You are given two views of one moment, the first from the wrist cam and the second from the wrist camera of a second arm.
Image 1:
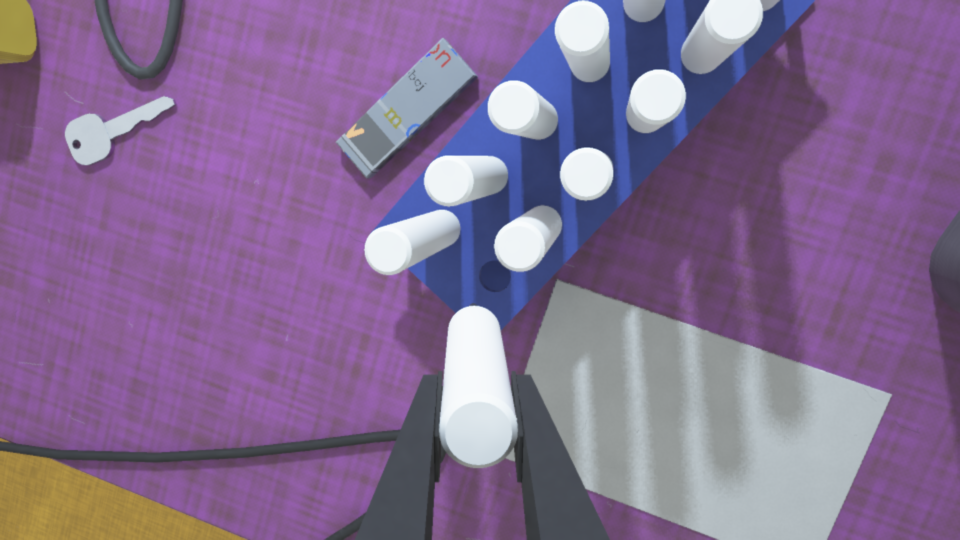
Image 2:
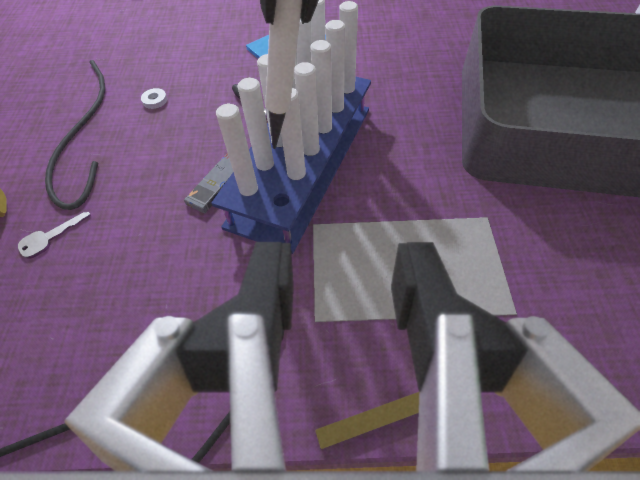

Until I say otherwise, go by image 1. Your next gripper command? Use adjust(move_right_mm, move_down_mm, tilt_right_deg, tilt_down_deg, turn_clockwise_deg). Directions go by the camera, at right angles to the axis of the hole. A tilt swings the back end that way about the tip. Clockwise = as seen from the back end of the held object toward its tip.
adjust(-1.1, -1.1, -11, -1, 0)
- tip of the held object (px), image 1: [473, 306]
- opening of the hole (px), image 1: [494, 276]
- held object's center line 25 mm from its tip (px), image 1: [474, 328]
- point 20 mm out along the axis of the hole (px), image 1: [484, 286]
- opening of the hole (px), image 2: [281, 199]
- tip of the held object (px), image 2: [274, 147]
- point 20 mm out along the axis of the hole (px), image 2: [277, 179]
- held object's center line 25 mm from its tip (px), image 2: [277, 110]
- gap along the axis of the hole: 46.6 mm
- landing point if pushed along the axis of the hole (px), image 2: [283, 200]
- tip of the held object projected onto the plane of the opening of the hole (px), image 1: [498, 279]
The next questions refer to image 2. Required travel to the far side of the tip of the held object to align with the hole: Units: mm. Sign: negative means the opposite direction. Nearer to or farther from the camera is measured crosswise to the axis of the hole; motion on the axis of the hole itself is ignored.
+1.0
